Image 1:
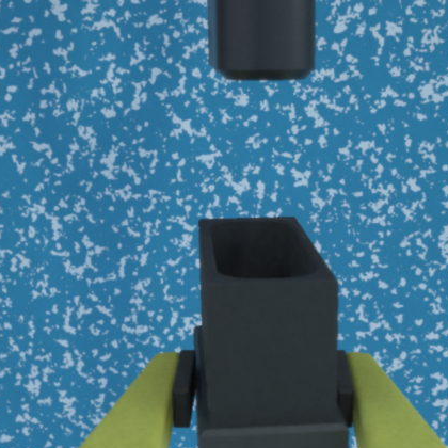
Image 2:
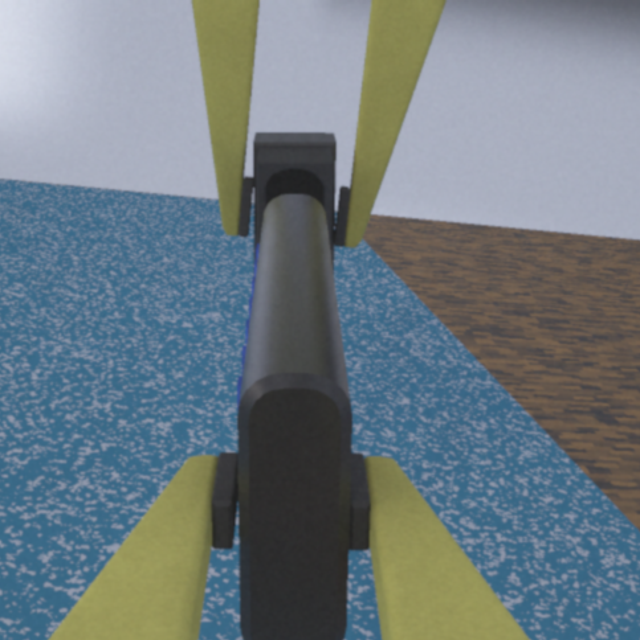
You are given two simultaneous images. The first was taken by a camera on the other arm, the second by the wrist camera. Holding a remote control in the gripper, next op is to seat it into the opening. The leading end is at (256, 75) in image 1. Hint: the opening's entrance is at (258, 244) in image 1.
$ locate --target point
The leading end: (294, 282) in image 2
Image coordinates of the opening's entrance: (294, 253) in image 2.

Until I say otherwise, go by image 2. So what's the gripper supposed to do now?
It's lined up and straight, so push it straight in.
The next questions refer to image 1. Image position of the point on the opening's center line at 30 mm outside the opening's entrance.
(256, 39)
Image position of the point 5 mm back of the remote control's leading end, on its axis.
(256, 39)
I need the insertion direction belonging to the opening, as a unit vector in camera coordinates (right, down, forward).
[0.01, 0.96, 0.28]
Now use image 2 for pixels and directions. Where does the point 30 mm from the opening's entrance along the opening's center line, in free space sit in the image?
(294, 289)
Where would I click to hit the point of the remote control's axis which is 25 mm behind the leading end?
(294, 318)
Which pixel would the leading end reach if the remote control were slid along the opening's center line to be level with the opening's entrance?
(294, 253)
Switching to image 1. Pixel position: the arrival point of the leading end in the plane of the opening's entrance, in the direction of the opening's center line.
(258, 244)
